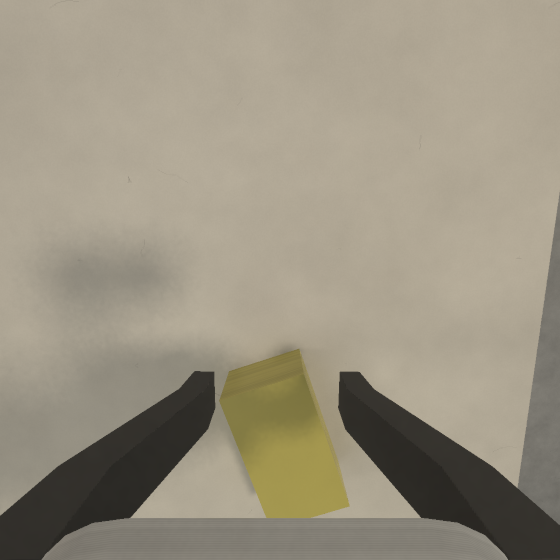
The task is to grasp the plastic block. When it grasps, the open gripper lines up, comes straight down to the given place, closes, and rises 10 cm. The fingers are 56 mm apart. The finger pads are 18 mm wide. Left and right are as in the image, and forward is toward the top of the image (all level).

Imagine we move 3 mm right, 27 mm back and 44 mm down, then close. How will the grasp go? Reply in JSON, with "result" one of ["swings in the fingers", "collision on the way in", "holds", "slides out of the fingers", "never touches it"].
{"result": "collision on the way in"}

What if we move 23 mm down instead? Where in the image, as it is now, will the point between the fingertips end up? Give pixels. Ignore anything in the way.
[277, 367]

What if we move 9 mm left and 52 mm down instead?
[262, 346]

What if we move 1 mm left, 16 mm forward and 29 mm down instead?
[275, 334]

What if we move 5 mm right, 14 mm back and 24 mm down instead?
[287, 390]

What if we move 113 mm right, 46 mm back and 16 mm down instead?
[490, 453]

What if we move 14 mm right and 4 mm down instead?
[306, 385]

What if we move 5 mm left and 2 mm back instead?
[266, 393]
